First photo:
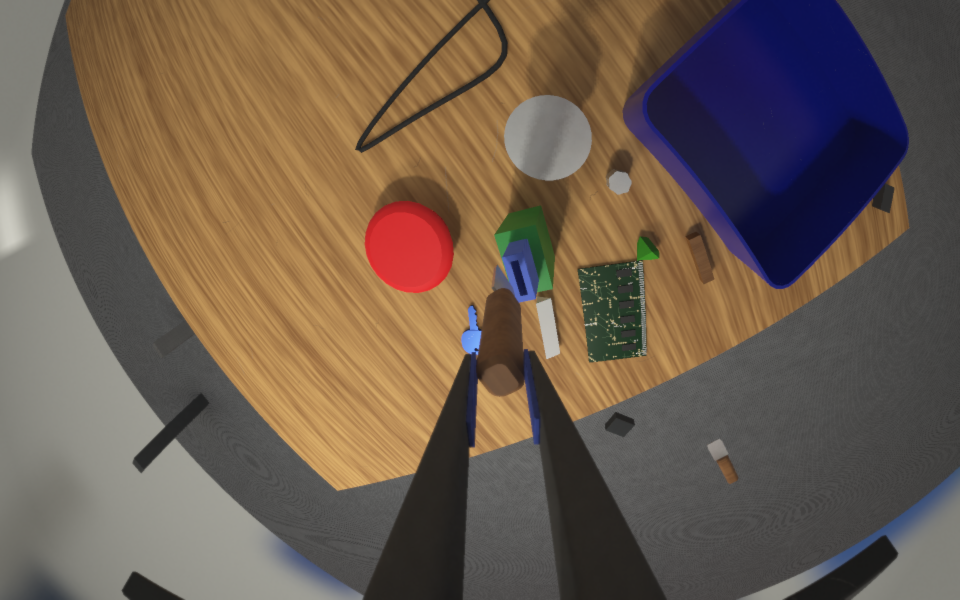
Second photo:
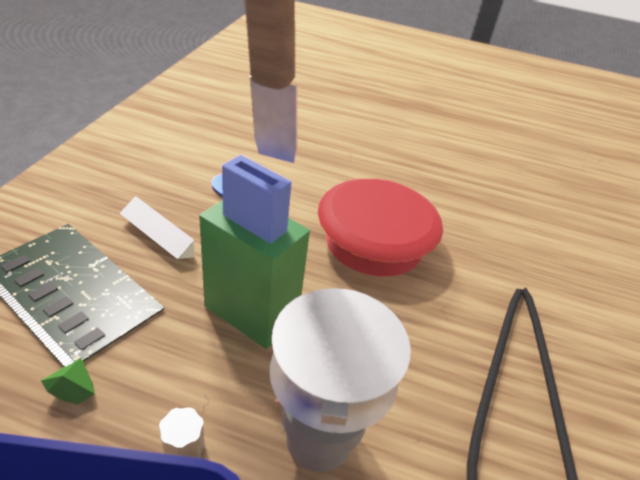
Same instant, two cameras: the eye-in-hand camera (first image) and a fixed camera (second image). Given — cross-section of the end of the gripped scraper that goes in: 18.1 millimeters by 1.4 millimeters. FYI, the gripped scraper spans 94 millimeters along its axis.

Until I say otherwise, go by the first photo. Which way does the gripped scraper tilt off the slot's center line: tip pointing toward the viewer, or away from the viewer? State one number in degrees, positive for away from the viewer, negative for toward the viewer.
+4.7
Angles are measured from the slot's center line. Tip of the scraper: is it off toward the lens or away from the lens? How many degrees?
Away from the lens, 4.7°
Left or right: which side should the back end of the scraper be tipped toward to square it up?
Left
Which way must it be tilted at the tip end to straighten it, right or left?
right
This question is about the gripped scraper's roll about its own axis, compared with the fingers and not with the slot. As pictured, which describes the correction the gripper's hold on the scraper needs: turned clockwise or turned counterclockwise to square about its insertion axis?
It needs to be turned clockwise.
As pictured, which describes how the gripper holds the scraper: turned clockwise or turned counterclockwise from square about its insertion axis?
It's held turned counterclockwise from square.
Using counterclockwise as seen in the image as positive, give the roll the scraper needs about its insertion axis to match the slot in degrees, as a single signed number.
-15.9
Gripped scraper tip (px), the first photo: (504, 276)
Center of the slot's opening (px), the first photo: (519, 278)
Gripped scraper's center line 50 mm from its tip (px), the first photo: (502, 317)
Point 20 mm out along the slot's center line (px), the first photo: (514, 293)
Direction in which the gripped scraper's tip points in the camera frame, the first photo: [0.05, -0.38, 0.92]
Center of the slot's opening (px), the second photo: (256, 172)
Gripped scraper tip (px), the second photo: (276, 158)
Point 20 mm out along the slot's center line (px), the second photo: (258, 130)
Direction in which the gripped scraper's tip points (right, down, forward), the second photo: [-0.03, 0.66, 0.75]
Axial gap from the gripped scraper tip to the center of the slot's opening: 7 mm
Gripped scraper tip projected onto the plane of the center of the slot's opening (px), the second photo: (275, 172)
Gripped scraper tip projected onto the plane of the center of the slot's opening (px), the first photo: (506, 271)
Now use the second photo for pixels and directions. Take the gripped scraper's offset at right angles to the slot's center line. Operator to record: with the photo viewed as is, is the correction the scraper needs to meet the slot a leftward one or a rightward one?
Leftward
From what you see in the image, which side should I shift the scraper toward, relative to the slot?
The left
